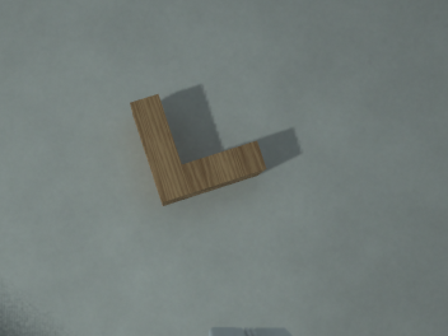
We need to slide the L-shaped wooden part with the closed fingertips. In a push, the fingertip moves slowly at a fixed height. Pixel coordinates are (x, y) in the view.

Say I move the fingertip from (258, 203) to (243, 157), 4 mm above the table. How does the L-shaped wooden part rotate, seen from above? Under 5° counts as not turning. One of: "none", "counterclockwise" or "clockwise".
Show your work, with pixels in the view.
In the view, it goes mostly up.
The center of mass is at (186, 160).
The push's line passes right of the center of mass.
Pushing up, right of the center of mass, turns it counterclockwise.
Answer: counterclockwise
